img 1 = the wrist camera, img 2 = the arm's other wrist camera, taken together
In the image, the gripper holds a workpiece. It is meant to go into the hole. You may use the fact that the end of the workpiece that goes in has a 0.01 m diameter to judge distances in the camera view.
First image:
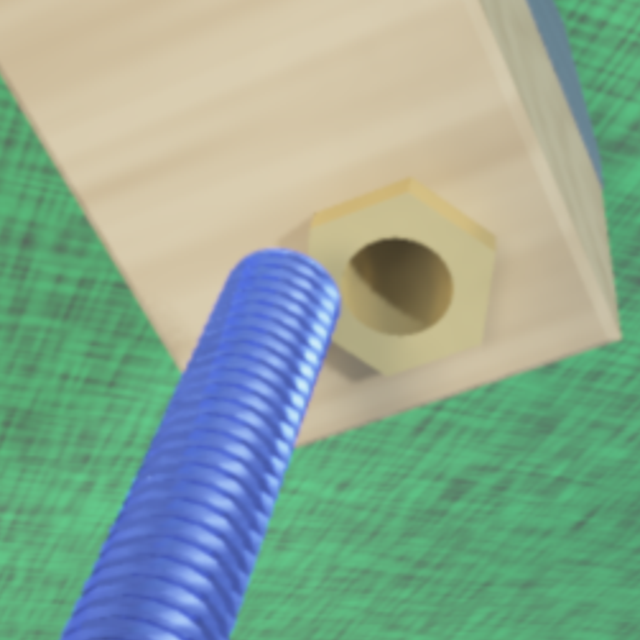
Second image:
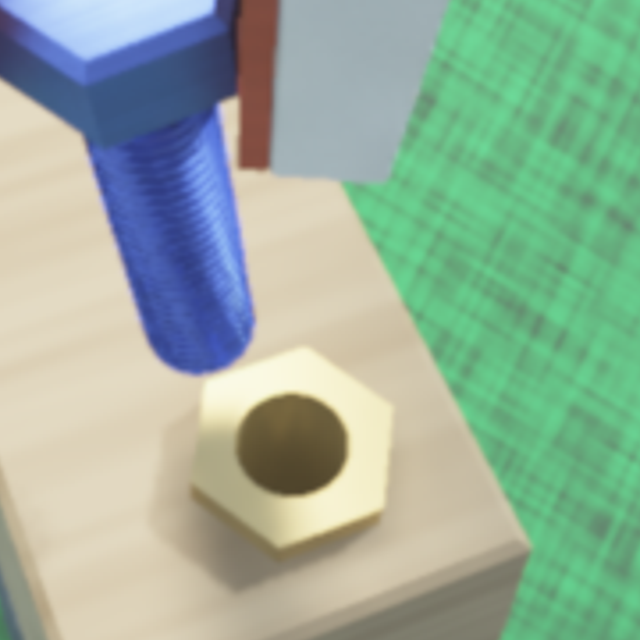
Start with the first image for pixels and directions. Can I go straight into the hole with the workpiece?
No. Tilt the workpiece's tail end 3° right and 8° to the near side, pivoting on its tip. Shift the workpiece 0.95 cm right and 0.33 cm to the far side. Then guide it straight in.
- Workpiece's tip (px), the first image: [284, 293]
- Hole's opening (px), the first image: [397, 287]
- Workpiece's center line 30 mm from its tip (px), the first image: [177, 562]
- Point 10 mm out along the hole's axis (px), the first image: [388, 343]
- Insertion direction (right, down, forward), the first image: [0.04, -0.48, 0.88]
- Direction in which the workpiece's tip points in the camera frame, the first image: [0.13, -0.58, 0.80]
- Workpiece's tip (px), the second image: [200, 325]
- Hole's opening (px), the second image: [292, 443]
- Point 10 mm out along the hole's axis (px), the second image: [297, 390]
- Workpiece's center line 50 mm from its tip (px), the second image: [126, 19]
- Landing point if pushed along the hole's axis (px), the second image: [199, 387]
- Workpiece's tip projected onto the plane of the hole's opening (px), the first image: [303, 233]
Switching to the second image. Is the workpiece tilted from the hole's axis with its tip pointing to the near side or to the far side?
Far side
